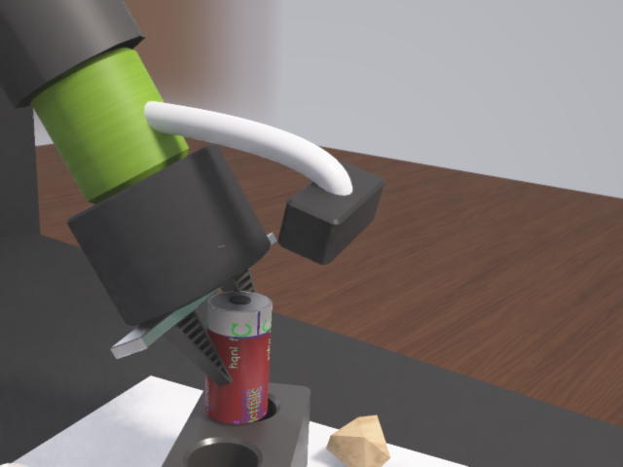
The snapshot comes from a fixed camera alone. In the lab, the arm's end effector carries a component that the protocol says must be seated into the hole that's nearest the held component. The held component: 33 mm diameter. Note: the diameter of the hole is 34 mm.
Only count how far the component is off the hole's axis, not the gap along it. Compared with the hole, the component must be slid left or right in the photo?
Right
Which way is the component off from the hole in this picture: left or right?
left
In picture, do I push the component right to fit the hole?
Yes
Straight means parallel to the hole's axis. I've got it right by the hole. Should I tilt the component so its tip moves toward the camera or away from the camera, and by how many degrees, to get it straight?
Tip away from the camera, 2°
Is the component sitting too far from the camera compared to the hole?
No
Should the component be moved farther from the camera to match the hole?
Yes
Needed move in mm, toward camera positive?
-6.4 mm
